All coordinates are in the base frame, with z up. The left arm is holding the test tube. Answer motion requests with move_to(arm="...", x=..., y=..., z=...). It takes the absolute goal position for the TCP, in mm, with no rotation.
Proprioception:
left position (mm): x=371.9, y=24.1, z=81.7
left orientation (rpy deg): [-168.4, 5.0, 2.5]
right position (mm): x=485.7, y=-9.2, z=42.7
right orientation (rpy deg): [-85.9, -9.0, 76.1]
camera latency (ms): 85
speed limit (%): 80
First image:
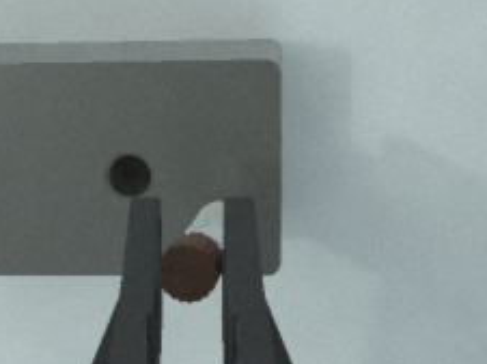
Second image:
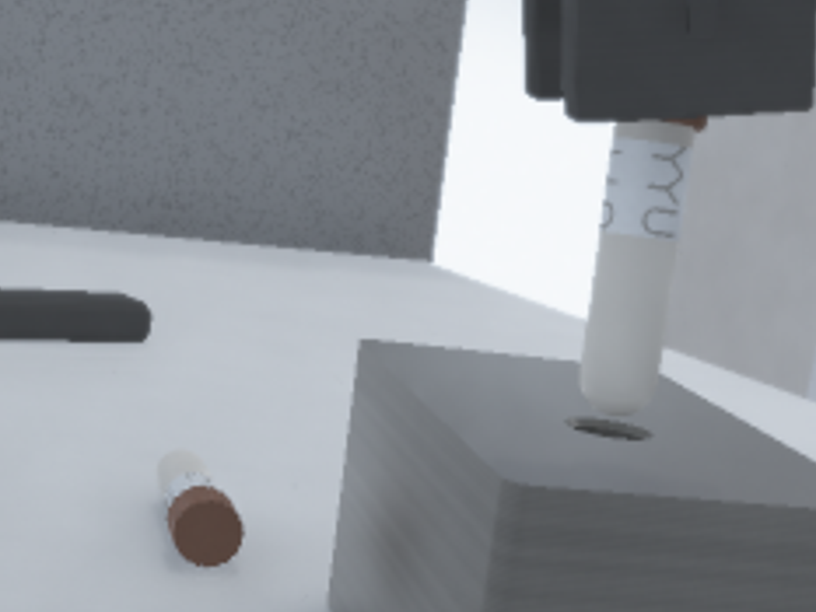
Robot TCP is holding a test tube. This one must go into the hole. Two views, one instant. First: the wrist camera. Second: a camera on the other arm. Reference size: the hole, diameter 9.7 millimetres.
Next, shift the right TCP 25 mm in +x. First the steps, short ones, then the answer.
Now at x=485.7, y=-9.2, z=42.7
Move by x=25.0, y=0.0, z=0.0
x: 485.7 + 25.0 = 510.7
y: -9.2 + 0.0 = -9.2
z: 42.7 + 0.0 = 42.7
So: move_to(arm="right", x=510.7, y=-9.2, z=42.7)
